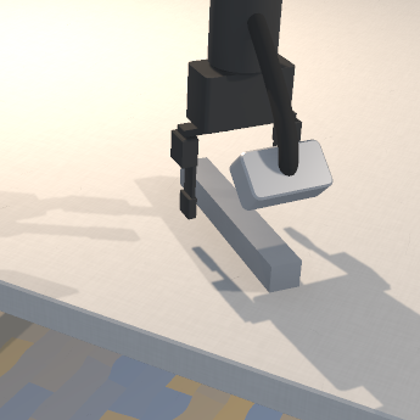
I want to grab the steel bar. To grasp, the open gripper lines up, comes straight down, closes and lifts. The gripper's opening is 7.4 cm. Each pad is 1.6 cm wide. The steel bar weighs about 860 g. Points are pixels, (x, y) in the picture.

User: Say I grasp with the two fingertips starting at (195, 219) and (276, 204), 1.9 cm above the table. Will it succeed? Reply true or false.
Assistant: true
